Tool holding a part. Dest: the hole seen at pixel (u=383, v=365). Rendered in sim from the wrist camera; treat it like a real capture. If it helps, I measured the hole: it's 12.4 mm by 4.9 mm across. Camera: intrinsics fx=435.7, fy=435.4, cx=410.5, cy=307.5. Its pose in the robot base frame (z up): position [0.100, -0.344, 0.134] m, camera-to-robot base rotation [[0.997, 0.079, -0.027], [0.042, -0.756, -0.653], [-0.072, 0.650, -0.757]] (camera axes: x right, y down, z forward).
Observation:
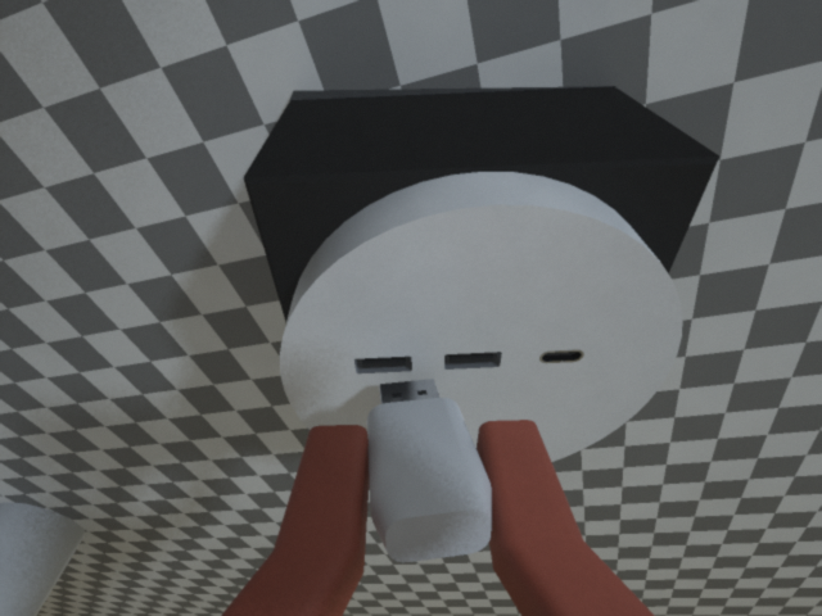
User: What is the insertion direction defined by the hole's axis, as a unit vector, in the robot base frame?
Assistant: [-0.11, -0.01, -0.99]

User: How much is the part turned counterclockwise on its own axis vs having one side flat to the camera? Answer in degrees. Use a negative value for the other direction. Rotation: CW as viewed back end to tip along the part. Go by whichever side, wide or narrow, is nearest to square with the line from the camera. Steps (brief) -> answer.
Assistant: Across its tip, its midline runs from [379, 392] to [433, 387]
Square to the camera, that would run from [380, 395] to [433, 383]
So it's rolled about 8° clockwise
Answer: -8

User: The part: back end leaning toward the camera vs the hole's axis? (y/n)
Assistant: yes

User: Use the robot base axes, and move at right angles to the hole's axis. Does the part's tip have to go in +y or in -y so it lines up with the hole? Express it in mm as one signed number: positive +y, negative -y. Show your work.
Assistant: Move right ≈ -5.1 mm, along [0.99, 0.03, -0.11]
Move away from the camera ≈ -4.7 mm, along [0.03, -1.00, 0.00]
y: -5.1 × 0.03 + -4.7 × -1.0 = 4.5 mm
Answer: 4.5

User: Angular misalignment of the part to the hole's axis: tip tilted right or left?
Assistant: left

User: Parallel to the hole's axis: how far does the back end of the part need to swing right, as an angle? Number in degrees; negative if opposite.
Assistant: -4

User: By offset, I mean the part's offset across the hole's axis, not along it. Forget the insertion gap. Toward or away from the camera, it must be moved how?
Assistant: Toward the camera

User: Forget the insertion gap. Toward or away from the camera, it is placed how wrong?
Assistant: Too far away from the camera

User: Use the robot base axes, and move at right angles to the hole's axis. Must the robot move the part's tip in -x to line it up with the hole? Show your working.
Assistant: Move right ≈ -5.1 mm, along [0.99, 0.03, -0.11]
Move away from the camera ≈ -4.7 mm, along [0.03, -1.00, 0.00]
x: -5.1 × 0.99 + -4.7 × 0.03 = -5.2 mm
Answer: yes

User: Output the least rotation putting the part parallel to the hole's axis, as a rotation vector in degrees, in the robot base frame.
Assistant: [21, -4, -2]

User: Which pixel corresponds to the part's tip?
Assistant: [407, 389]

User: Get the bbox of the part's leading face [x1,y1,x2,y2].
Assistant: [379, 378, 434, 401]

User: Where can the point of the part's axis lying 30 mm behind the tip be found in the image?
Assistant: [428, 486]

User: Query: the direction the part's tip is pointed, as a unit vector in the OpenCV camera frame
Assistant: [-0.12, -0.32, 0.94]

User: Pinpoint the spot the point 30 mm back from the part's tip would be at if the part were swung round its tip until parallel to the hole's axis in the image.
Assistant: [412, 531]

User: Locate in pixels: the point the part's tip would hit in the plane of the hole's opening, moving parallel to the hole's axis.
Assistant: [406, 378]
